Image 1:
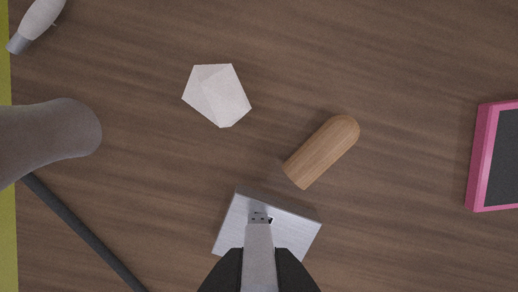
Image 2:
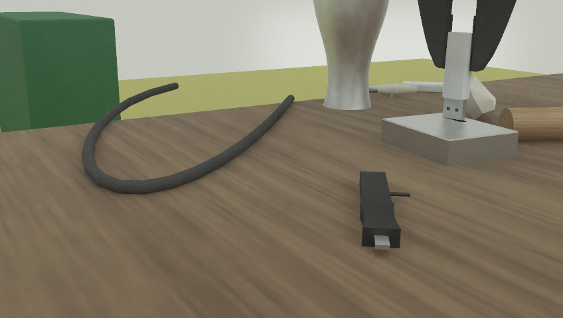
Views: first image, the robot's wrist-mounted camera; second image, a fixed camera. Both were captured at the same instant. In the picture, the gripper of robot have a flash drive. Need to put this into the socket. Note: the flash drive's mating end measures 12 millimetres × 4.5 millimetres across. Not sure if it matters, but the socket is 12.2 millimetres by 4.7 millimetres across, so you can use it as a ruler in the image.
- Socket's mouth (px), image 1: (262, 218)
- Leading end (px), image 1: (257, 216)
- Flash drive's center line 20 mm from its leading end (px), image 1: (258, 239)
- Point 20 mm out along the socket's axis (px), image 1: (263, 240)
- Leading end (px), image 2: (453, 118)
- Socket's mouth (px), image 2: (457, 119)
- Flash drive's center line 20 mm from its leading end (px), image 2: (456, 84)
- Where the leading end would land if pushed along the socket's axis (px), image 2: (453, 118)
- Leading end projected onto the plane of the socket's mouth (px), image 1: (257, 216)
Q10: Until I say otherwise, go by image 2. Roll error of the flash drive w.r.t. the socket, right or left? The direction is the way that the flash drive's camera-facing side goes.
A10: Right
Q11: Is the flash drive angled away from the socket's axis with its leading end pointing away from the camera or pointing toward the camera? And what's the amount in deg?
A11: 1 deg away
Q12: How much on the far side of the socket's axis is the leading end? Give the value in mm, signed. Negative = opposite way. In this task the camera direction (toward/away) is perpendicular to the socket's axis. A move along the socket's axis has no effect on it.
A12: 2.6
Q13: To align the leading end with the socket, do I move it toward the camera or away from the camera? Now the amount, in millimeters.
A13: 2.6 mm toward
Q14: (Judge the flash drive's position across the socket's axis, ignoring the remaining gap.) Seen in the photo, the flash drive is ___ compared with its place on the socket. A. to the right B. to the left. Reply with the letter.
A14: B
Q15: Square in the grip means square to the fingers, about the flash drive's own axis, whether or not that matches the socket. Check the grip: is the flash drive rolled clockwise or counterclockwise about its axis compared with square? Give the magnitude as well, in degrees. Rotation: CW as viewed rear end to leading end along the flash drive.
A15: 0 deg
